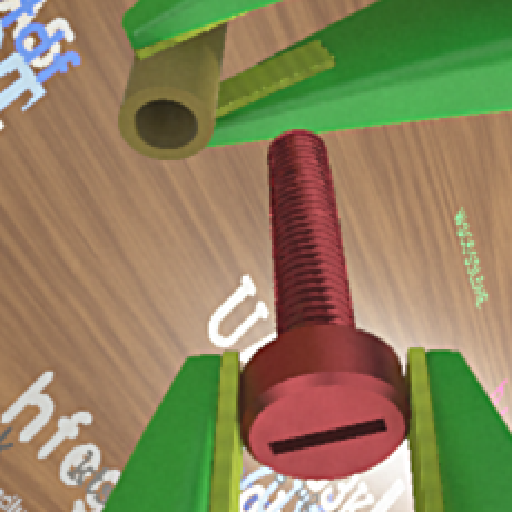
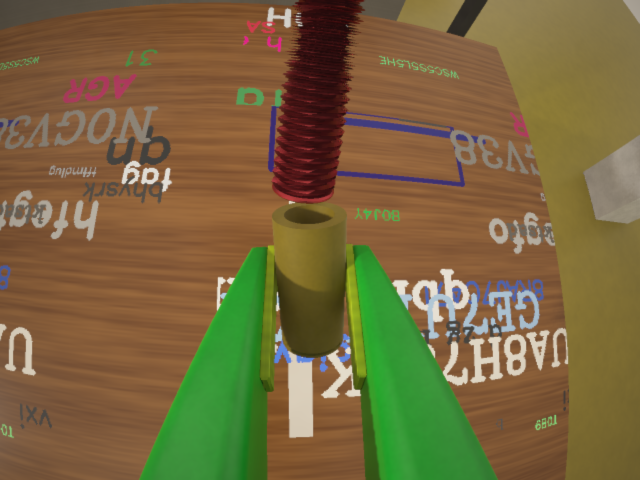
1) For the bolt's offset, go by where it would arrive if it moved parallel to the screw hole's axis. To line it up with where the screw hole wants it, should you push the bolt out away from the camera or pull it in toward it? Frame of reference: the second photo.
Push out

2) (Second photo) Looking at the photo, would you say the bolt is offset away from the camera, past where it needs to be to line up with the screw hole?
No

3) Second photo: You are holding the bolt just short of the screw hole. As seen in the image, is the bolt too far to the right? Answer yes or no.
No

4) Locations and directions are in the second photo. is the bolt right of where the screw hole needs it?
no

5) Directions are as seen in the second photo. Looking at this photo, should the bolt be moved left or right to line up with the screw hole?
It should be moved right.

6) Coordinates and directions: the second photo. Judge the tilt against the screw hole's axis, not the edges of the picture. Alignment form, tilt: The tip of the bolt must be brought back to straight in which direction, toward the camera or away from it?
The tip must be brought back 6° toward the camera.

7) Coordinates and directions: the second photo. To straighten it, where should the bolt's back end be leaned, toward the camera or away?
It should be leaned away from the camera.

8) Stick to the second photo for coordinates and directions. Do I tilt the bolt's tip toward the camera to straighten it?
Yes.

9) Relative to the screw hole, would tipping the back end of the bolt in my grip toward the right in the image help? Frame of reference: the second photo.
No
